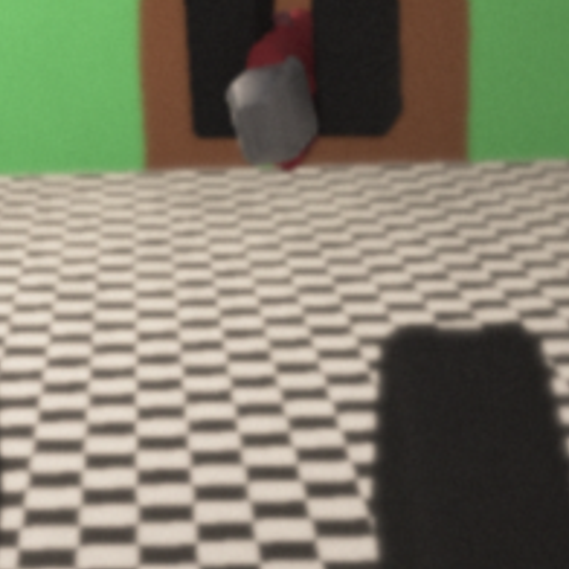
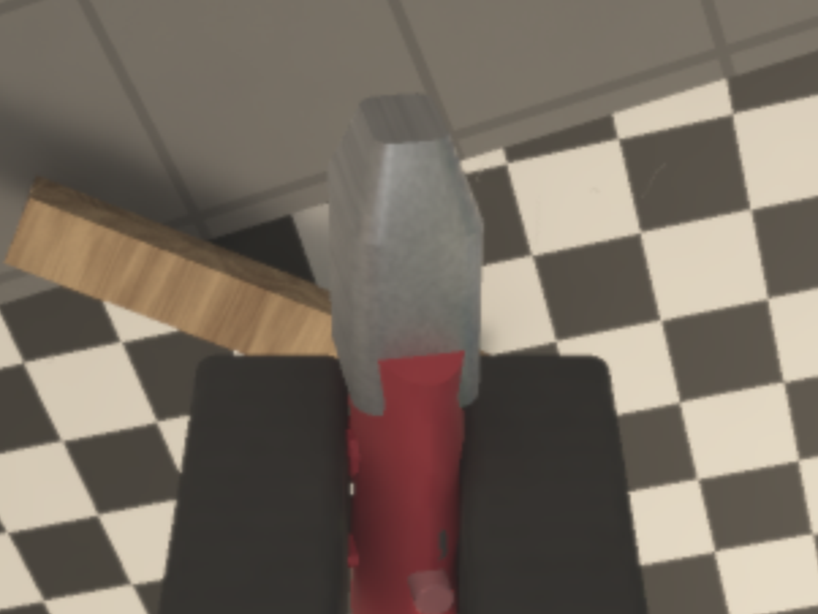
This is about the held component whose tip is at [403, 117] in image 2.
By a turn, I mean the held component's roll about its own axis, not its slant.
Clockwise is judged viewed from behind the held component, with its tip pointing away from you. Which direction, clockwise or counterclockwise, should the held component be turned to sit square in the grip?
counterclockwise
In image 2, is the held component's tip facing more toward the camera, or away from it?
toward
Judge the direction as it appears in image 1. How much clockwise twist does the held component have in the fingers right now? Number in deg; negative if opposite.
-11
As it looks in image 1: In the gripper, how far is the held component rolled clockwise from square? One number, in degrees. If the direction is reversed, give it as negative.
-11
